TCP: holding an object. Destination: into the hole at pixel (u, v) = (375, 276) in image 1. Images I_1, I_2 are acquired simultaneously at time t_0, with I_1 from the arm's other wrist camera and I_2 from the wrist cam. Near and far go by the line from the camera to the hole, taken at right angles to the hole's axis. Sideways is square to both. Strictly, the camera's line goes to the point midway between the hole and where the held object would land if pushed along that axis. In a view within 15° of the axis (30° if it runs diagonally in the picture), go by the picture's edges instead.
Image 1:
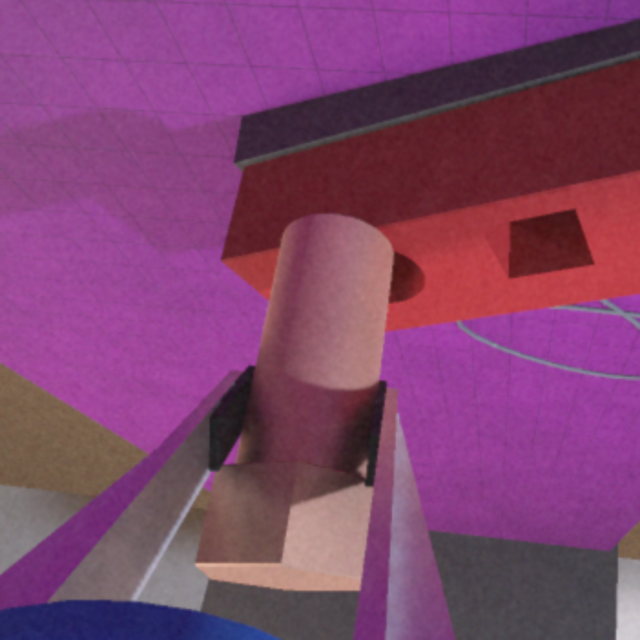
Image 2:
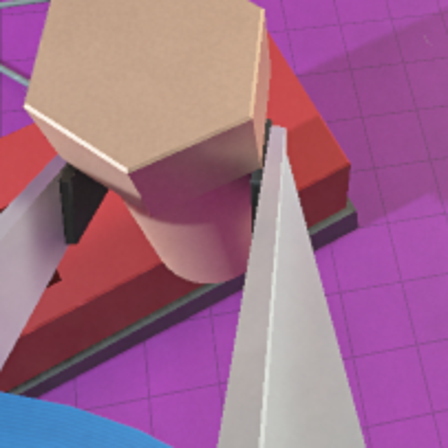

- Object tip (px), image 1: (339, 243)
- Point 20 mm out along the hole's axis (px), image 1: (367, 334)
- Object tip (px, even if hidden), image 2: (213, 227)
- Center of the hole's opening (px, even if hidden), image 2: (180, 170)
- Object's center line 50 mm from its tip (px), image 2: (185, 153)
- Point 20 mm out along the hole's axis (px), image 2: (167, 140)
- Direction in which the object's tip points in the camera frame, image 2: [-0.05, 0.45, 0.89]
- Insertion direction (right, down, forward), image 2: [-0.05, 0.45, 0.89]
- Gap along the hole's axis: 1.2 mm
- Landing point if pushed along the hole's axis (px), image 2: (214, 228)
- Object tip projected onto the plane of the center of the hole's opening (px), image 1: (340, 240)
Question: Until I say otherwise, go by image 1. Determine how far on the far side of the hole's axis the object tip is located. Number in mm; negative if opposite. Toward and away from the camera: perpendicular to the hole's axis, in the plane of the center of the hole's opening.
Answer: -16.0
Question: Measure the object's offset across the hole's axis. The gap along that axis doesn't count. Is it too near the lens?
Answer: Yes
